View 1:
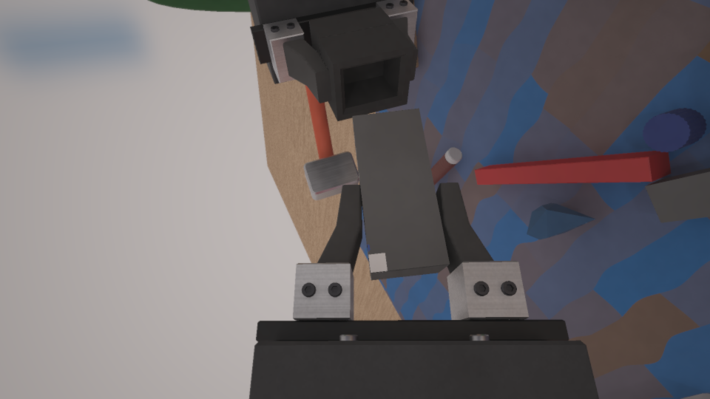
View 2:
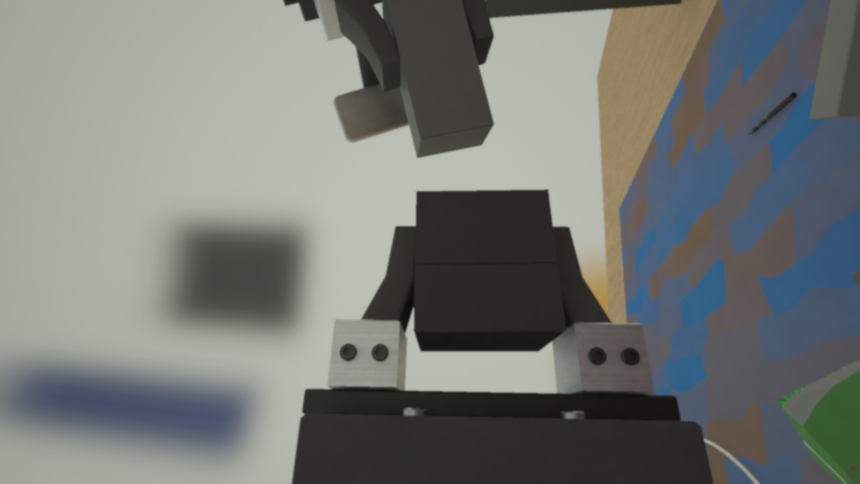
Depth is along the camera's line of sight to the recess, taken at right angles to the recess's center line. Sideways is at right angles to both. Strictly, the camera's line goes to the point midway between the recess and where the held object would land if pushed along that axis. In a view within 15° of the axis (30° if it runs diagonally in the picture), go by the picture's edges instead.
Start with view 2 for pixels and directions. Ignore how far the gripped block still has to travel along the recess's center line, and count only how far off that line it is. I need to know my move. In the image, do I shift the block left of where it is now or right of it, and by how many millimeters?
Right of it, 7.2 mm
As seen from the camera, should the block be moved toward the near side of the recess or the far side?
near
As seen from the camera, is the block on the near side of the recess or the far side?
far
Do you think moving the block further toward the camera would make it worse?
No
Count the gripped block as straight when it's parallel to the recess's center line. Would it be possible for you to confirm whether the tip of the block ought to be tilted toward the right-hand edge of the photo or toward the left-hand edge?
It ought to be tilted toward the left-hand edge.
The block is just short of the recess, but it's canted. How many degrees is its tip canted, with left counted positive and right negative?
-12°
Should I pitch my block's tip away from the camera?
No.
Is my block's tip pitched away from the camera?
Yes.
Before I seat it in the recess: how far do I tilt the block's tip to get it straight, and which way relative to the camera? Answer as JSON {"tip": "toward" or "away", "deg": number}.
{"tip": "toward", "deg": 18}
